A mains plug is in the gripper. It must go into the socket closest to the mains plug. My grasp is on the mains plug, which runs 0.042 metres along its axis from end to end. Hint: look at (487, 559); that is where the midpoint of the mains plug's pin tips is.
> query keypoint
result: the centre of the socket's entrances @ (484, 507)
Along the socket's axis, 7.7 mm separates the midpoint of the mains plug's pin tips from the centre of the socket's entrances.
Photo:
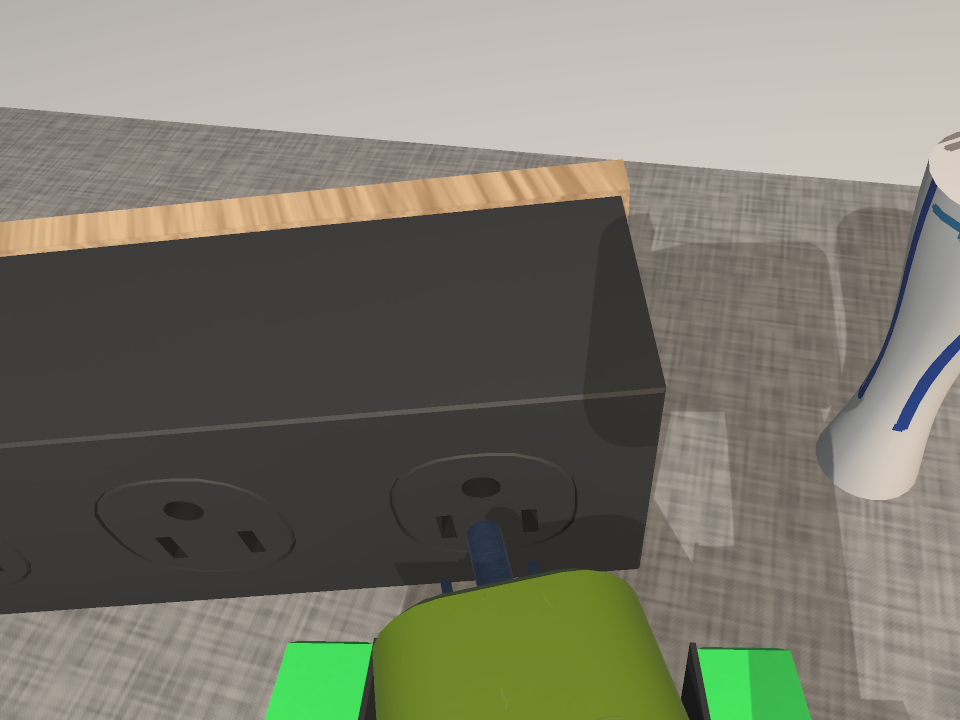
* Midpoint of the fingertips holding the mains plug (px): (533, 678)
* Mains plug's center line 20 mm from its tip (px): (516, 686)
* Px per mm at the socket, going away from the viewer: 3.3
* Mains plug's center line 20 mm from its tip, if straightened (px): (493, 709)
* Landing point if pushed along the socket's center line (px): (485, 510)
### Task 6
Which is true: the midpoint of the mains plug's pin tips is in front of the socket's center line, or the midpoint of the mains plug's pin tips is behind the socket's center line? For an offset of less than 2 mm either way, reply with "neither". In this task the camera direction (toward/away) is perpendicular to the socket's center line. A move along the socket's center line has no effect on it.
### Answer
neither
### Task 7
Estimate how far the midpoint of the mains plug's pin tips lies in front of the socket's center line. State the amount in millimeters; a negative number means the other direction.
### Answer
-0.8
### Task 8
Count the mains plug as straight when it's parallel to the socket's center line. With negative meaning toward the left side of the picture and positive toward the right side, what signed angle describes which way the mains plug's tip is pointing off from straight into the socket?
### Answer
-8°
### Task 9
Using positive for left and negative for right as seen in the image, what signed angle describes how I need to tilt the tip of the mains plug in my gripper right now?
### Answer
-8°
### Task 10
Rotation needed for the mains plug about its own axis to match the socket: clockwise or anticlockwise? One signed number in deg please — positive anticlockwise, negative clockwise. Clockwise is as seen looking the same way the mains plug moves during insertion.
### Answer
+1
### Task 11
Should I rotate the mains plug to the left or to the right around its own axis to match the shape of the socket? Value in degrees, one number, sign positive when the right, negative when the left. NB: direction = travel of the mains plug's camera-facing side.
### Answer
-1
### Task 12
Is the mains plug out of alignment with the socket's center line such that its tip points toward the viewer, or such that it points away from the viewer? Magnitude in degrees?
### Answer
Away, 16 degrees
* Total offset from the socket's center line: 0.8 mm
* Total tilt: 18 degrees
